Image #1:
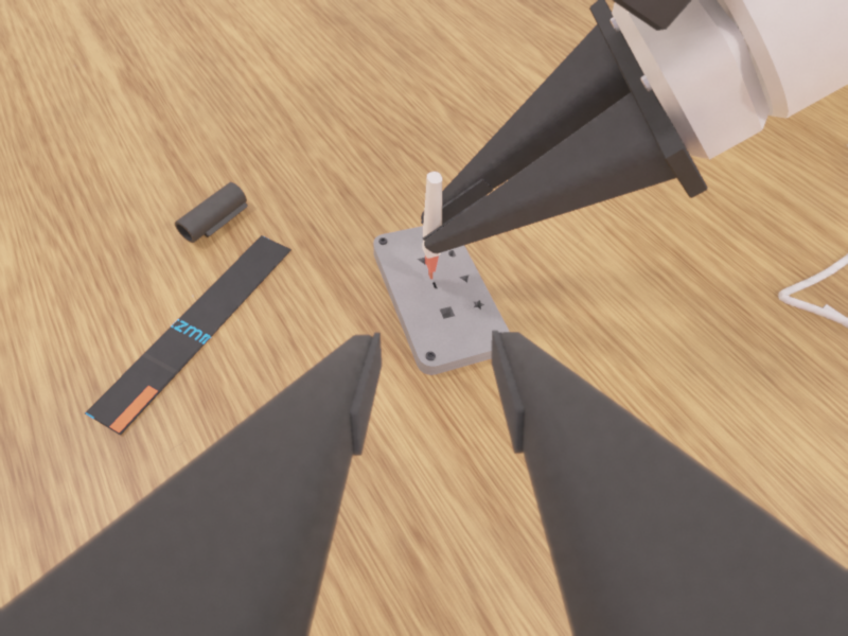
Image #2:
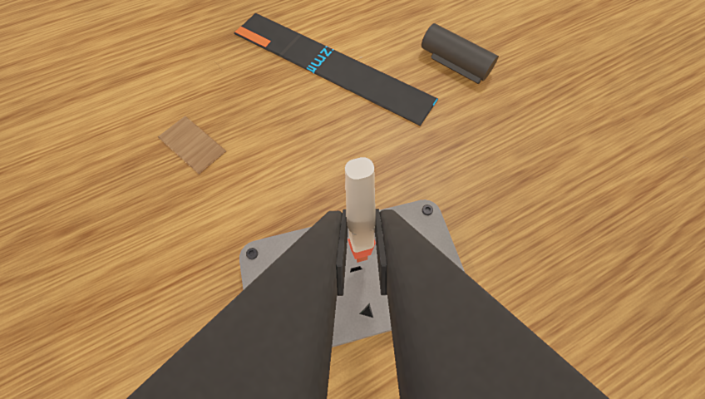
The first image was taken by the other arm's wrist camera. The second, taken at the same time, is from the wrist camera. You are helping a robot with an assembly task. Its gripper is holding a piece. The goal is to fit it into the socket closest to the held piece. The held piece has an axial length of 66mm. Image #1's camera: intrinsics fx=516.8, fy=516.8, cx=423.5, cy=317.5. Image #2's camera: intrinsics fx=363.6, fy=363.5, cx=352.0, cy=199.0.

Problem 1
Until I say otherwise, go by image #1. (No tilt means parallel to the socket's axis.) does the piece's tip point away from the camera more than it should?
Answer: yes
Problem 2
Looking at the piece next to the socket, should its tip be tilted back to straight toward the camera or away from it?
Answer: Its tip should be tilted back toward the camera.
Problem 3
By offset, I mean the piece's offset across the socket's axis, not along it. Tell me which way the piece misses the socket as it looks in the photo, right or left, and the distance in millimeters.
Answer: Left, 2.9 millimeters
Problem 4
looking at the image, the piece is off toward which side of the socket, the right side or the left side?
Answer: the left side
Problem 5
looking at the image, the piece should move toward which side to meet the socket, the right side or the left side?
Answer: the right side
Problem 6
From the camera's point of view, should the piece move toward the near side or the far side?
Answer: Toward the near side.
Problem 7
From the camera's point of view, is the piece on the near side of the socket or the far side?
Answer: The far side.
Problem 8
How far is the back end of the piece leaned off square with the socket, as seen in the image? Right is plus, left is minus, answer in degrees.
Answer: -2.9°
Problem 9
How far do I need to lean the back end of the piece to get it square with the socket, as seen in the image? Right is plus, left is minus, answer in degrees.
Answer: 2.9°
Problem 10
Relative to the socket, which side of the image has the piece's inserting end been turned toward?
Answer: Right
